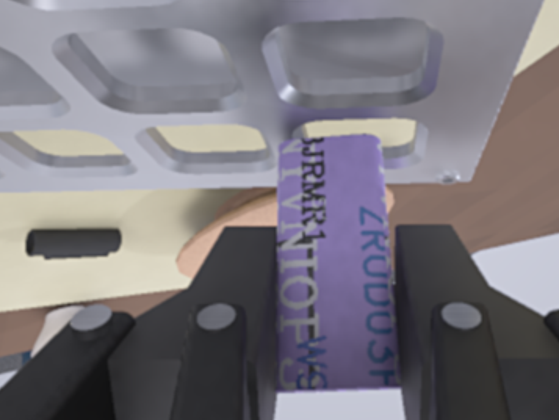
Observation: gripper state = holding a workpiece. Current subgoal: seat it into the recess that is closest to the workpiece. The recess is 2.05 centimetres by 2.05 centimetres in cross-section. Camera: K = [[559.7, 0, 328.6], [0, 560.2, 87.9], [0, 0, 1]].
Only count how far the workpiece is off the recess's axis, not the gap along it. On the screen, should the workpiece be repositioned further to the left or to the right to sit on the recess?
It should be repositioned further to the right.
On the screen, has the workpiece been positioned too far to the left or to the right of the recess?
It has been positioned too far to the left.
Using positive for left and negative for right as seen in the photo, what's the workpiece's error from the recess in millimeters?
+5.2 mm
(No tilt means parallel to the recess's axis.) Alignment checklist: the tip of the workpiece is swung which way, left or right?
left
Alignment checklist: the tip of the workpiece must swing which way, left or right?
right
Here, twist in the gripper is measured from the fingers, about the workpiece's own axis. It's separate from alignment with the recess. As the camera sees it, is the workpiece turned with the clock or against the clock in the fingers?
against
